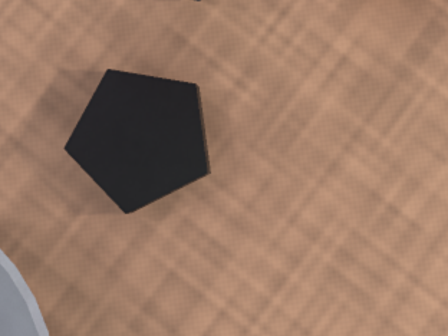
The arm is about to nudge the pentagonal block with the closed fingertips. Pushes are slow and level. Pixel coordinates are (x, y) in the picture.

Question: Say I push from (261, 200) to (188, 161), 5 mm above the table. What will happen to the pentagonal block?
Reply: It slides along with almost no turn.
